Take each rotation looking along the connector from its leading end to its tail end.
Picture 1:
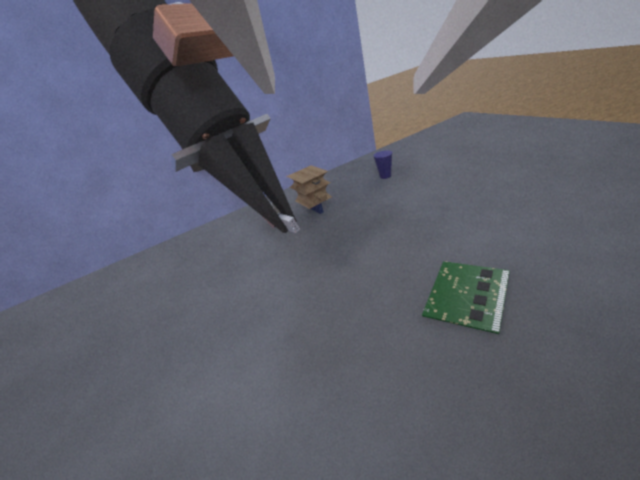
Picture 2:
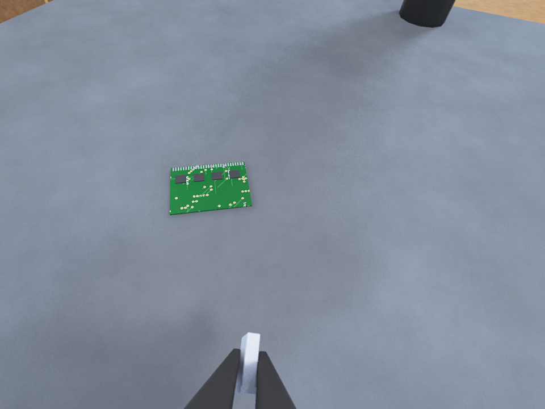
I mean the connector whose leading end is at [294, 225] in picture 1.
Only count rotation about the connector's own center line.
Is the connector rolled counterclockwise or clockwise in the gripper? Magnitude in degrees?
counterclockwise, 11°
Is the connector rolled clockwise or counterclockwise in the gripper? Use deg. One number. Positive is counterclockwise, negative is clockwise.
+11
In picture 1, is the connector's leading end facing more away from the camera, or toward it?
toward
